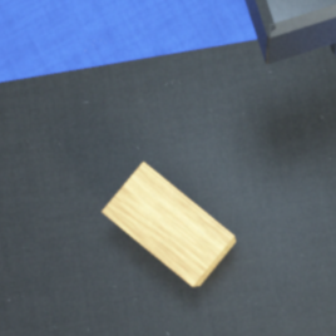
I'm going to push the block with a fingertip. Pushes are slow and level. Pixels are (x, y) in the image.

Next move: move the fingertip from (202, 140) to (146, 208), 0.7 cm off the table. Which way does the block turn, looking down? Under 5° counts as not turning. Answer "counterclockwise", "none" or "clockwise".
counterclockwise
